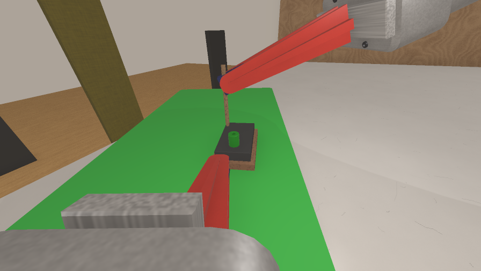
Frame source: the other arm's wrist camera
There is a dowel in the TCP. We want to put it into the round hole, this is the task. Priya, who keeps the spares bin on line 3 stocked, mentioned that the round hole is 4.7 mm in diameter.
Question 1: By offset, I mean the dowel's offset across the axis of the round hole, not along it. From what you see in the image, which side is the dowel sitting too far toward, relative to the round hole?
The left
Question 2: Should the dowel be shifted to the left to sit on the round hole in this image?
No
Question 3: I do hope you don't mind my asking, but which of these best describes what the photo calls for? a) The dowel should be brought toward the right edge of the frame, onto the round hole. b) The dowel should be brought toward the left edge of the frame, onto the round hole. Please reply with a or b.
a
